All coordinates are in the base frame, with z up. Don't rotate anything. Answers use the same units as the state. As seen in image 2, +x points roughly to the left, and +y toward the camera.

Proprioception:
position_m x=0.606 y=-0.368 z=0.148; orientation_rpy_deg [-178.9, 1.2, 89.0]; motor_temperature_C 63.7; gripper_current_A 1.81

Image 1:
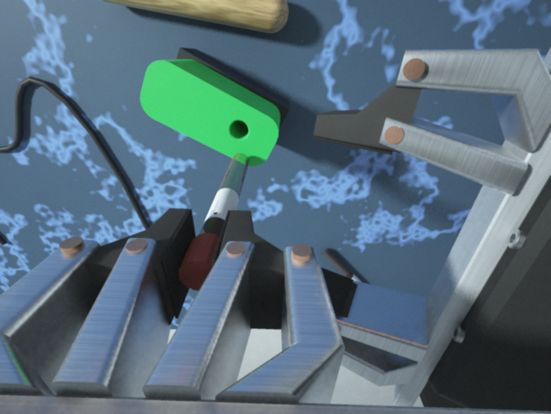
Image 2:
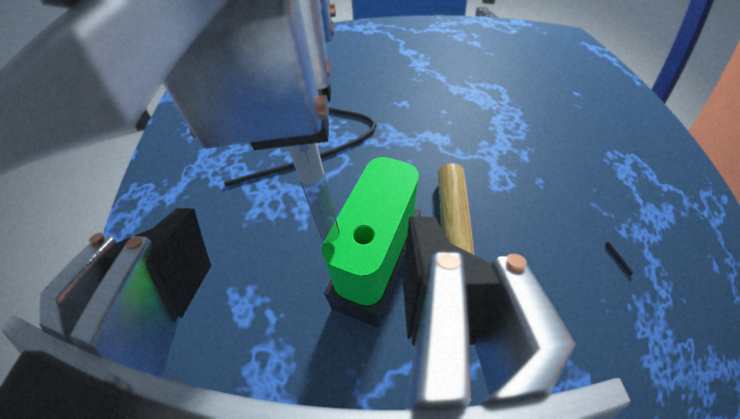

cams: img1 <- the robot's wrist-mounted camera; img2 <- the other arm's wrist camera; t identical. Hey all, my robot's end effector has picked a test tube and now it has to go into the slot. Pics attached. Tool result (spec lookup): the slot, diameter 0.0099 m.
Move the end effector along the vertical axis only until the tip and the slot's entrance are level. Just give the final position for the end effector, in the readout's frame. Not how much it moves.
x=0.606 y=-0.368 z=0.144
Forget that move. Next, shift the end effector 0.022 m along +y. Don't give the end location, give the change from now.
x=0.000 y=0.022 z=0.000
